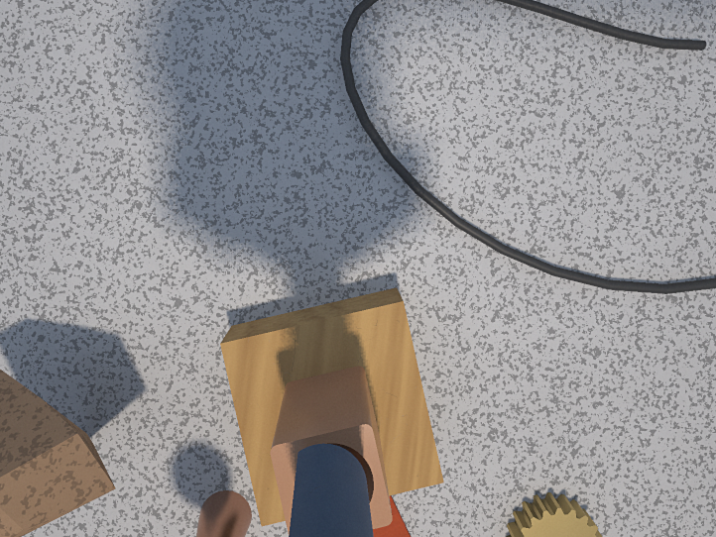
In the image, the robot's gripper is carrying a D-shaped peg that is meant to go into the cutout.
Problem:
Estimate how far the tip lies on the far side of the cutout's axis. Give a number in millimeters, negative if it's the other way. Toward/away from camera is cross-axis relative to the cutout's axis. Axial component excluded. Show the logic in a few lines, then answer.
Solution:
Tip at [323, 488], cutout at [331, 485]
Gap along the axis ≈ 9.6 mm
Pushed straight in, it lands at [323, 468]
Its miss has a component of 16.6 px closer to the camera
Scale that way ≈ 2.99 px/mm
Offset = 16.6 / 2.99 = 5.6 mm
Final answer: -5.6
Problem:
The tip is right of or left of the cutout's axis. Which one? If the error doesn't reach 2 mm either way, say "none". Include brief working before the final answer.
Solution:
Tip at [323, 488], cutout at [331, 485]
Gap along the axis ≈ 9.6 mm
Pushed straight in, it lands at [323, 468]
Its miss has a component of 8.1 px left
Scale that way ≈ 2.99 px/mm
Offset = 8.1 / 2.99 = 2.7 mm
Final answer: Left
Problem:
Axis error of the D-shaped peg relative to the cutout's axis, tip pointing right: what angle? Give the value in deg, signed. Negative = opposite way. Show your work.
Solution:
Tip at [323, 488]
10 mm back along its center line: [322, 510]
If it were straight, that would be at [322, 511]
The difference has a component of 0.6 px right
At about 3.4 px/mm, that's 0.6 / 3.4 = 0.2 mm
Its rear end leans asin(0.2 / 10) = 1° that way, so its tip points left
Final answer: -1
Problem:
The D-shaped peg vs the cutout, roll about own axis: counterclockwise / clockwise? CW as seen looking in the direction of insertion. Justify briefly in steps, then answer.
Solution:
Across its tip, its midline runs from [288, 489] to [357, 487]
Matched to the cutout, that would run from [289, 496] to [356, 479]
So it's rolled about 13° clockwise
Final answer: Clockwise
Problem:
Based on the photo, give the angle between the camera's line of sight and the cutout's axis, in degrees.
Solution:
34°
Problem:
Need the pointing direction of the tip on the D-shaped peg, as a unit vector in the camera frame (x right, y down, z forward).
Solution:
[-0.04, 0.03, 1.00]
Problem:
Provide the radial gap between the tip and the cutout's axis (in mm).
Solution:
6.2 mm
